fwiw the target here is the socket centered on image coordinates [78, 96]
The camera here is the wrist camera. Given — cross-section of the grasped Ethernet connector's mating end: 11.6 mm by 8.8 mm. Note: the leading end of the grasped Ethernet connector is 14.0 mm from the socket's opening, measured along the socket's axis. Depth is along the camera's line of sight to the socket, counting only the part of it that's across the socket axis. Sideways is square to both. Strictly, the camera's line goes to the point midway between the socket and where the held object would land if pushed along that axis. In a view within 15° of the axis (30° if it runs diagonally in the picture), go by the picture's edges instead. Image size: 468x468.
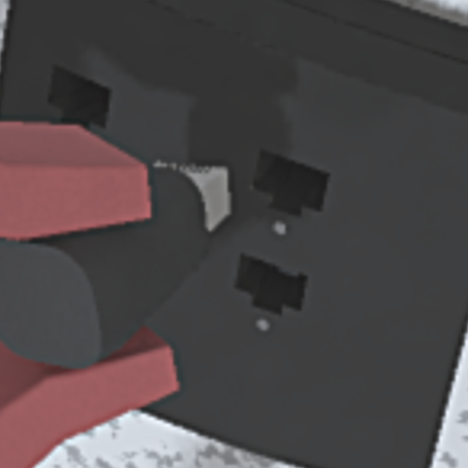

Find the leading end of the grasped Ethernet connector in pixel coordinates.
(193, 187)
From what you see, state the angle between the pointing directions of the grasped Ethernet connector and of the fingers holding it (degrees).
40
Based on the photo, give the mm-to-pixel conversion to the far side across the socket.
4.7
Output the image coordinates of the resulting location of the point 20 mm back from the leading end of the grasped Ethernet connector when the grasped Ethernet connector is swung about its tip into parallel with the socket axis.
(142, 240)
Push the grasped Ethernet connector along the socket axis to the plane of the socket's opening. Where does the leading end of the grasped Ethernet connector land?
(222, 157)
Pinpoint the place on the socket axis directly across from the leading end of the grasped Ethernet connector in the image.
(38, 118)
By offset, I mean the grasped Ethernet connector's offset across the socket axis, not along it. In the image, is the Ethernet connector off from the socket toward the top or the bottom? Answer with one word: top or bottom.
bottom
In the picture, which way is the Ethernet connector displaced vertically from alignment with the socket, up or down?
Down
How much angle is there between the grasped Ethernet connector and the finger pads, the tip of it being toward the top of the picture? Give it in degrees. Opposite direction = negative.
0
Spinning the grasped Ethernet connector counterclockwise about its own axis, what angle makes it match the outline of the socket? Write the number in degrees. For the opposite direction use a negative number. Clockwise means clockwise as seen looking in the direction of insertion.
-17
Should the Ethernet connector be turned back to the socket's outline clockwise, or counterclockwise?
clockwise
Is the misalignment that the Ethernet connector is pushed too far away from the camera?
No
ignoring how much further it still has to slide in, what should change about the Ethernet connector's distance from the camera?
make it farther
